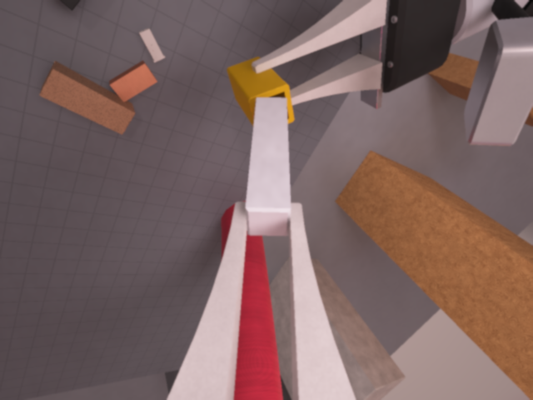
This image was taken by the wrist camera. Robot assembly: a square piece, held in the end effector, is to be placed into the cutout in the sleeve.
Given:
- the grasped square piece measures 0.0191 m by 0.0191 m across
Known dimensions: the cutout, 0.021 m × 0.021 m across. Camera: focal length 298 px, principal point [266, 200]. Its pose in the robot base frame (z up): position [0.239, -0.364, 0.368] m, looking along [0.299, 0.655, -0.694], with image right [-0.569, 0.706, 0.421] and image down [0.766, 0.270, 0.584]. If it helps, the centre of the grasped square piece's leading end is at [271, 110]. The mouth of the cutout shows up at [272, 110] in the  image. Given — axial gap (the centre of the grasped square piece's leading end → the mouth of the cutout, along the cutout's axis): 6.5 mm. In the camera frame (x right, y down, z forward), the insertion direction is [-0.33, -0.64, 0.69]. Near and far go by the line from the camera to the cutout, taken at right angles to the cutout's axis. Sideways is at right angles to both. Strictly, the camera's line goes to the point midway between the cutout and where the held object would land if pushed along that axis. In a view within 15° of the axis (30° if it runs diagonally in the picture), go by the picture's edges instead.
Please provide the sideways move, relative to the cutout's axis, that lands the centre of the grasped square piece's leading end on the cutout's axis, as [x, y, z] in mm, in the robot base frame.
[0.9, 5.3, 0.2]

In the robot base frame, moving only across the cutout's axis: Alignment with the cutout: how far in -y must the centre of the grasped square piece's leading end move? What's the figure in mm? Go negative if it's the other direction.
-5.3

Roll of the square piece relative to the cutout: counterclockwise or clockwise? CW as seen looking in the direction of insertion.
Clockwise

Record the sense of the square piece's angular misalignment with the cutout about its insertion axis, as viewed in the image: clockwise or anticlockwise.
clockwise

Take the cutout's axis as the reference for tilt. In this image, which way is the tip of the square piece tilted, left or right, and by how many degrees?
Right, 20 degrees

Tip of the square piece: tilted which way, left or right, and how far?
20° to the right

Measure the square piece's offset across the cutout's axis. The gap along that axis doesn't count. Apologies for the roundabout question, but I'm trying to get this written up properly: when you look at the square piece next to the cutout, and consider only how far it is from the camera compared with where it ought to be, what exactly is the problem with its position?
It's too close to the camera

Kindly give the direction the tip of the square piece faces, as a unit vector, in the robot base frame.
[-0.37, 0.27, -0.89]
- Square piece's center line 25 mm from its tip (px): [270, 132]
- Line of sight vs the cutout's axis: 33°
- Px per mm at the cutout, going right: 1.5
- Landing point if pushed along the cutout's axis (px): [268, 106]
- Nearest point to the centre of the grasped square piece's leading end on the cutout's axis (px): [276, 115]
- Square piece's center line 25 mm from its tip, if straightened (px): [285, 128]
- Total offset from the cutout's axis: 5.4 mm
